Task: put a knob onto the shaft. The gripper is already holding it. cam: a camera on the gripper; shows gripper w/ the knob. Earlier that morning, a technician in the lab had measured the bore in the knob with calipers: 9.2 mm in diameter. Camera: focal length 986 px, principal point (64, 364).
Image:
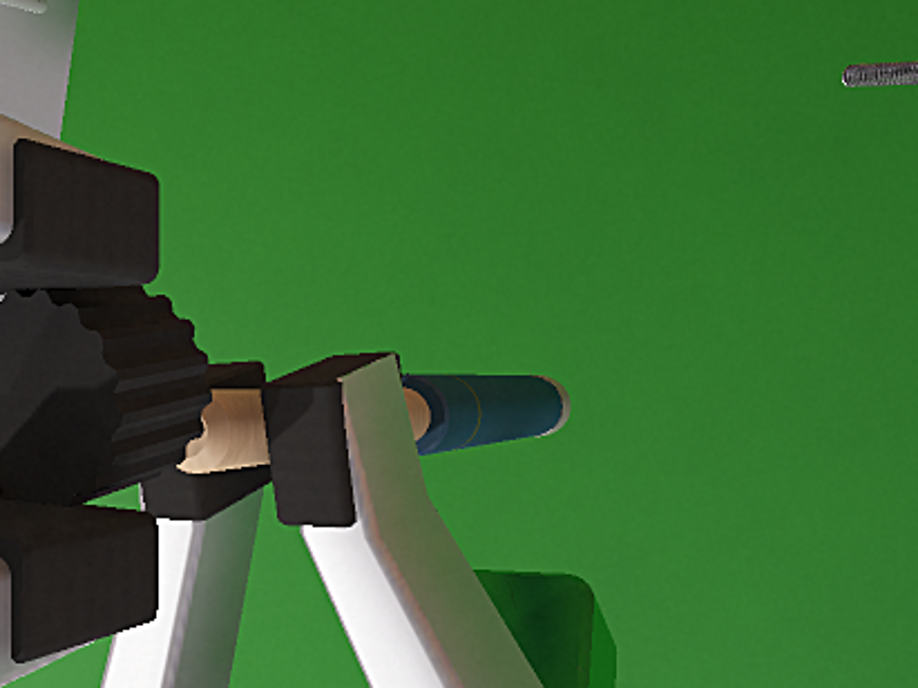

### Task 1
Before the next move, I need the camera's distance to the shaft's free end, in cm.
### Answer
10.6 cm
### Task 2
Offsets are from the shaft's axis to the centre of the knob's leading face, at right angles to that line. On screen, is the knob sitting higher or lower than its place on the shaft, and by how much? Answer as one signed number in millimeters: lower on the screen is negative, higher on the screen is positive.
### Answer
+5.3 mm
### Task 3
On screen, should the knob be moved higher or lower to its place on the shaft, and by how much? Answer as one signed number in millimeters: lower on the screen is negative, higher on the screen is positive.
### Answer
-5.3 mm
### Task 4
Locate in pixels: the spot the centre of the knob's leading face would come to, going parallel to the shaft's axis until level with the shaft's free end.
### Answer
(194, 381)
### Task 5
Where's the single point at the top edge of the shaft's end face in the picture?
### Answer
(184, 407)
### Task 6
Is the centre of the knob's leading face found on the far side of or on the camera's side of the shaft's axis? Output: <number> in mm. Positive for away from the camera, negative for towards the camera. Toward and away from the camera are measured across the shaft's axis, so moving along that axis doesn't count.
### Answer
-1.4
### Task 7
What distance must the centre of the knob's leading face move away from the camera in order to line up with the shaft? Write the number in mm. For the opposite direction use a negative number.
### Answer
1.4
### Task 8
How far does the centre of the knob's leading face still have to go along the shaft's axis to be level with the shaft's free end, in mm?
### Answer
12.8 mm
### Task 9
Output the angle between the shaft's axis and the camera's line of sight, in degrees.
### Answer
32
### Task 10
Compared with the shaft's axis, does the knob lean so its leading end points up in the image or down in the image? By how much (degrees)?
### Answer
7° up
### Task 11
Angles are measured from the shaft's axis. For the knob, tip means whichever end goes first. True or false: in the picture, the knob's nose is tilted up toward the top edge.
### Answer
True
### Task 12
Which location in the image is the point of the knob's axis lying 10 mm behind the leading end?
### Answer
(59, 395)
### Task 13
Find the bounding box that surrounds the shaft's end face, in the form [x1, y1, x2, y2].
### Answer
[164, 407, 207, 457]
